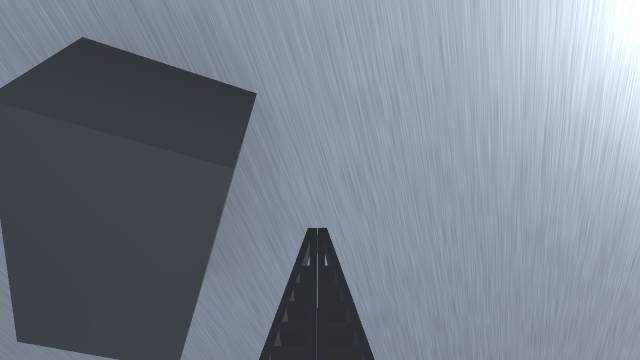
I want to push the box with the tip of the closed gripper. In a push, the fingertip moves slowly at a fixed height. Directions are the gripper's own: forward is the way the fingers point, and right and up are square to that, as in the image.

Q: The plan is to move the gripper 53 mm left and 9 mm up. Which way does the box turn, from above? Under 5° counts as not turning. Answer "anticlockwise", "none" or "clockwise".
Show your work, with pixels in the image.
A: The push goes from (317, 232) to (182, 217).
In the image, it goes mostly left.
The center of mass is at (134, 220). Projected to the push's height, it's at (141, 208).
The push's line passes through the center of mass.
Pushing left, through the center of mass, slides it with almost no turn.
Answer: none

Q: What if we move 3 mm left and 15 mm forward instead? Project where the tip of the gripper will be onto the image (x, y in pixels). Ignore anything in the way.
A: (309, 209)

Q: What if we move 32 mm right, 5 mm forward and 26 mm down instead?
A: (387, 267)

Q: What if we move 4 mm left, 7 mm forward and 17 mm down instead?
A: (309, 249)
